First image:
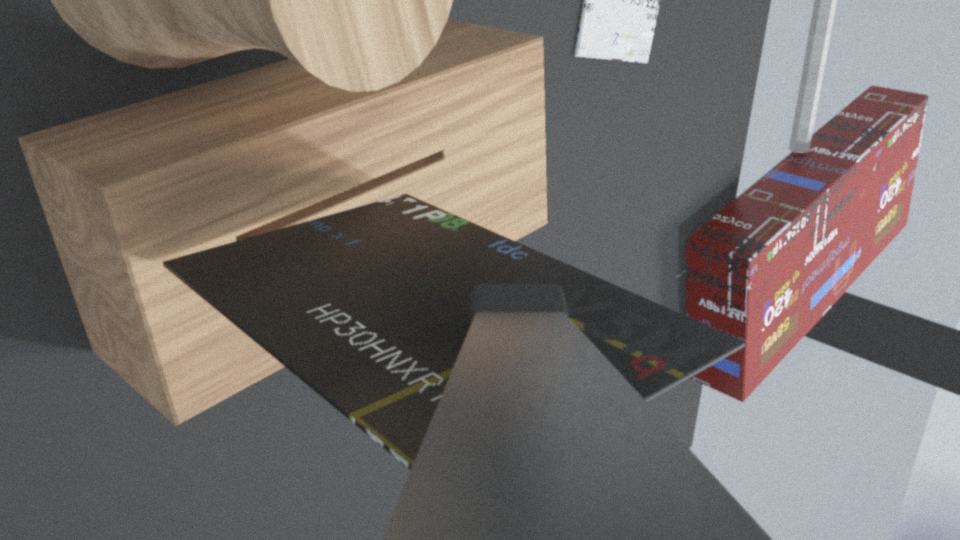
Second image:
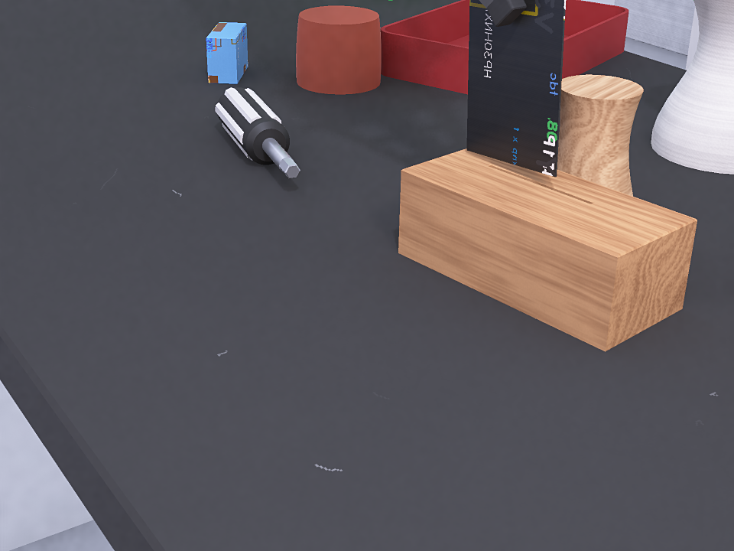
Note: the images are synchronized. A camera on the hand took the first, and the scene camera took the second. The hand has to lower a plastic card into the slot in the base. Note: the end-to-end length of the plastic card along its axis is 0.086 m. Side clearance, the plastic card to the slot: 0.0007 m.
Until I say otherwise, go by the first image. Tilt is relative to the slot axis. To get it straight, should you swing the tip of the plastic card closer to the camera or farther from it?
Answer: closer

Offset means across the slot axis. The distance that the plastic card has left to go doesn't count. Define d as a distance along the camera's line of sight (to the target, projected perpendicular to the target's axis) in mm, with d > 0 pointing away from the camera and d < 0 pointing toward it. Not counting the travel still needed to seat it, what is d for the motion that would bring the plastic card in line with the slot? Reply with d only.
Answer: 12.9

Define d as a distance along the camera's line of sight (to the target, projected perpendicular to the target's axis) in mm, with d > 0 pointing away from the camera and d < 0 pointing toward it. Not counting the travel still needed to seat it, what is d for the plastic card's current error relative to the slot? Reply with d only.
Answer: -12.9

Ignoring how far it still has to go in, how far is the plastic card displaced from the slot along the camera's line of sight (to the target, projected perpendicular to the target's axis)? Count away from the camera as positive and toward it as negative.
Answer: -12.9 mm

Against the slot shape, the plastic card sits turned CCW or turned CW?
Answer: CW

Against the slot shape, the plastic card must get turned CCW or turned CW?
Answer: CCW

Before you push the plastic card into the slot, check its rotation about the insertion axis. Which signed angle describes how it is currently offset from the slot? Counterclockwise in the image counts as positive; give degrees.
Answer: -5°

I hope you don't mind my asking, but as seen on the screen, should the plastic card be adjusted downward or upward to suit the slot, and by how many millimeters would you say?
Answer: Upward, 10.7 mm

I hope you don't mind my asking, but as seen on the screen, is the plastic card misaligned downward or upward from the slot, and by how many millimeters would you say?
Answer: Downward, 10.7 mm
